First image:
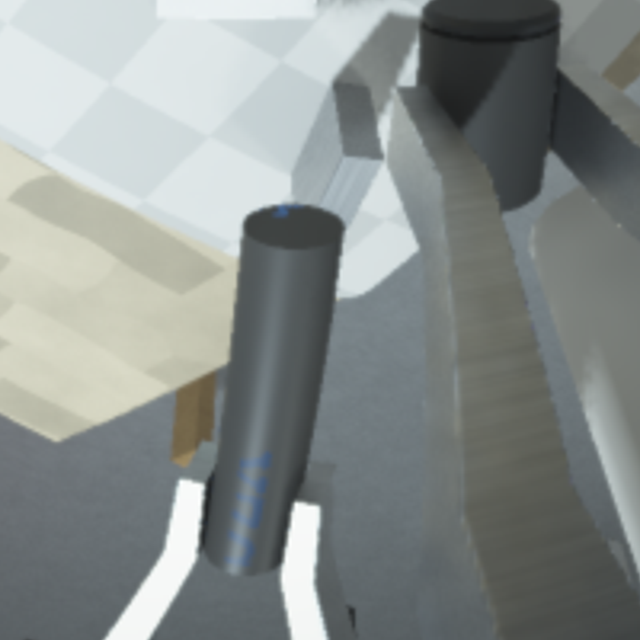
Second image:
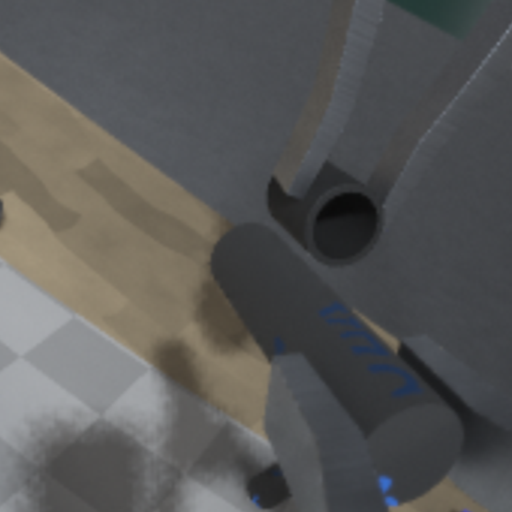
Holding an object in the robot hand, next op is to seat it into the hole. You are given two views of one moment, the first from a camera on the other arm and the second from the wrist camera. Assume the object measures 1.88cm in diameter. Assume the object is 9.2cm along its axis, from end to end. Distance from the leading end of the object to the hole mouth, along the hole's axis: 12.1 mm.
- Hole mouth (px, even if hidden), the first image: (473, 186)
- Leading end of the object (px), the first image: (293, 225)
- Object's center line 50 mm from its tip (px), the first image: (267, 423)
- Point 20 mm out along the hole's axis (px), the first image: (459, 281)
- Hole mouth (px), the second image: (345, 226)
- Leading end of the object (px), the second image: (247, 258)
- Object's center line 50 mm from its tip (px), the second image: (317, 345)
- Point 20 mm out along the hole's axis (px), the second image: (377, 251)
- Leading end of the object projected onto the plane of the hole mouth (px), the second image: (233, 242)
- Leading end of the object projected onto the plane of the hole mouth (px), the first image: (298, 168)

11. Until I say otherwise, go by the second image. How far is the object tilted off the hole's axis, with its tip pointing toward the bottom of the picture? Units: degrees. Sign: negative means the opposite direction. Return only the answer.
1

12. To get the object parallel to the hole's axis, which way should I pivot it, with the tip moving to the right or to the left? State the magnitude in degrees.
Left, 1°

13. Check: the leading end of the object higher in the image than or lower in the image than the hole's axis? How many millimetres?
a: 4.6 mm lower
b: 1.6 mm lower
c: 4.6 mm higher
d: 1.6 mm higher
b

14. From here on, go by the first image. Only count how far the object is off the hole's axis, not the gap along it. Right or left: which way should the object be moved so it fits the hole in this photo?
right

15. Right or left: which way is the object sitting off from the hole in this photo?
left
